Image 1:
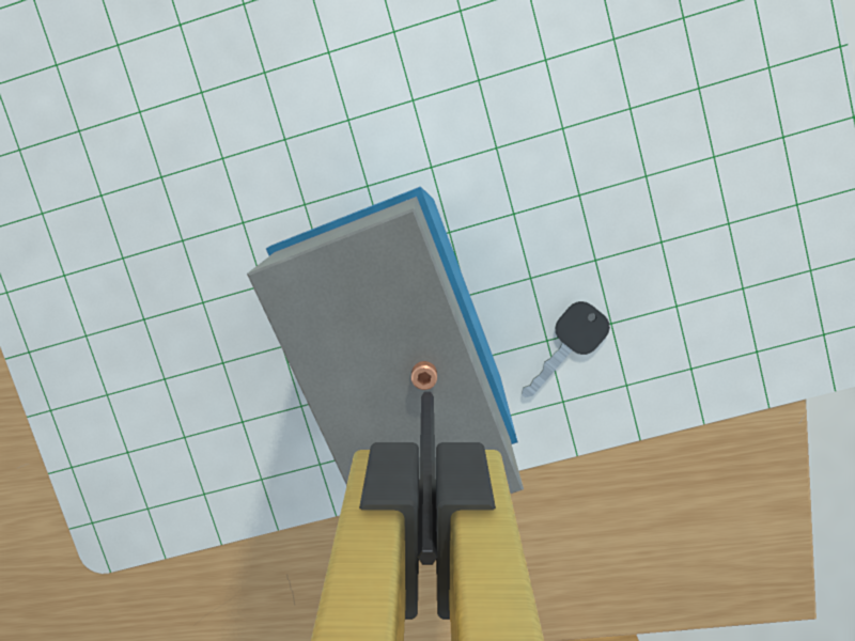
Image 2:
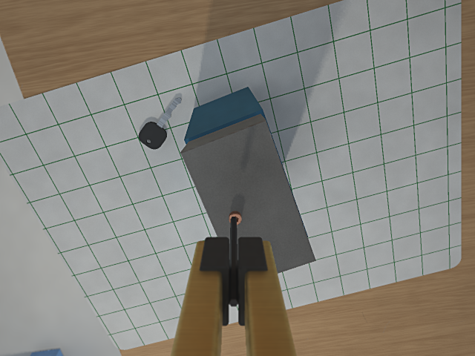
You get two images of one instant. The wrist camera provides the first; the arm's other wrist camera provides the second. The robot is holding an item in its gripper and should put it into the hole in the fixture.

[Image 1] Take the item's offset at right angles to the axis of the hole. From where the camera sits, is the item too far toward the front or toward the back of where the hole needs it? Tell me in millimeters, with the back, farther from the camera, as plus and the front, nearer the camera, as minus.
+2.7 mm
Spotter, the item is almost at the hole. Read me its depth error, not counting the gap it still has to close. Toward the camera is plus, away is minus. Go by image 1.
-2.7 mm
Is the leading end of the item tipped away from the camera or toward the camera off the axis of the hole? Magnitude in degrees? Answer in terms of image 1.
0 deg
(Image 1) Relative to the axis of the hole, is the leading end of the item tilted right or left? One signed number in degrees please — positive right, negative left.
0
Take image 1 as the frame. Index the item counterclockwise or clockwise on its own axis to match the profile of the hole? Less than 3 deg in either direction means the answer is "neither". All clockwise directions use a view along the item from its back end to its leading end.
counterclockwise
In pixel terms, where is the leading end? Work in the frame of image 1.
(427, 396)
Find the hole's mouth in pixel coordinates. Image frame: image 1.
(424, 378)
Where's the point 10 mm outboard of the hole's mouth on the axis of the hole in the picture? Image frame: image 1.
(424, 392)
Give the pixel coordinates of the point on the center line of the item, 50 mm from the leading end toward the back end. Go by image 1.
(427, 500)
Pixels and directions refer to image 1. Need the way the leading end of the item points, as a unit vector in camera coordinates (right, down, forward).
[0.00, -0.27, 0.96]
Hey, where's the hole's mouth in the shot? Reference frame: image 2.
(235, 219)
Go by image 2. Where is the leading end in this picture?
(233, 219)
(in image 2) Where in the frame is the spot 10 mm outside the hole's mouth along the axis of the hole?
(235, 227)
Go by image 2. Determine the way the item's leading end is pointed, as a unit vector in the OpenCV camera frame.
[0.00, -0.27, 0.96]
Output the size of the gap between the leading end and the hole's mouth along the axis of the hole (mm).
5.5 mm
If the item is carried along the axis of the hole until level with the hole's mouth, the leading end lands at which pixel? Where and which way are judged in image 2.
(233, 214)
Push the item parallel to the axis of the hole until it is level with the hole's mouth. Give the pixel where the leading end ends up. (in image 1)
(427, 388)
